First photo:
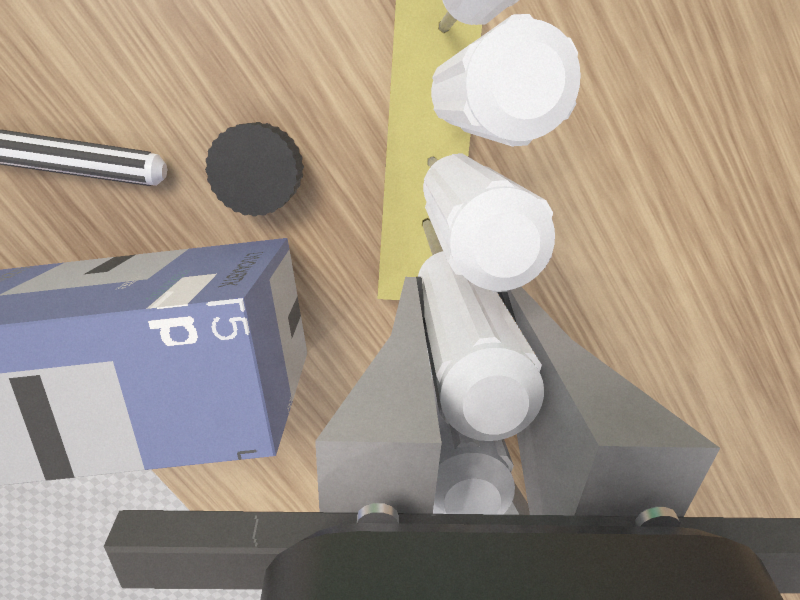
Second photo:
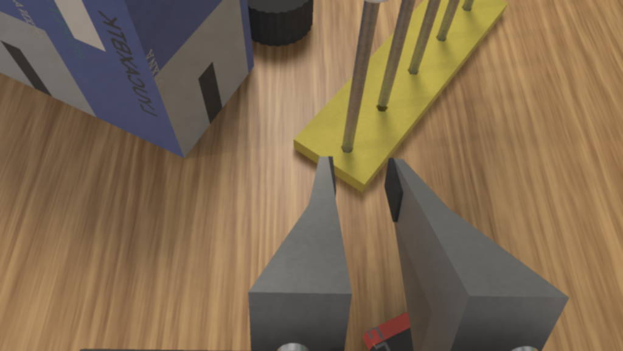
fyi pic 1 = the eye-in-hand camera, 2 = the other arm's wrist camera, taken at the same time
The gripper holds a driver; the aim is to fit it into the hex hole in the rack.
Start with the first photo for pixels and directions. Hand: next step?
It's lined up and straight, so slide it straight in.
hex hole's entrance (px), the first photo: (427, 223)
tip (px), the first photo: (427, 224)
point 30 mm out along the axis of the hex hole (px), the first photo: (434, 241)
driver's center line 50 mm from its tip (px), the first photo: (440, 258)
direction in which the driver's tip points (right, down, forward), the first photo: [-0.03, -0.32, 0.95]
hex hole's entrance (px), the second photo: (382, 107)
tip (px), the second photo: (382, 103)
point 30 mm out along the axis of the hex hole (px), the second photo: (397, 46)
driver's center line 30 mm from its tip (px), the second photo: (398, 40)
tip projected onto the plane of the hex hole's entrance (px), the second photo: (381, 107)
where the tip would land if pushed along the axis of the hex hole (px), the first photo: (427, 223)
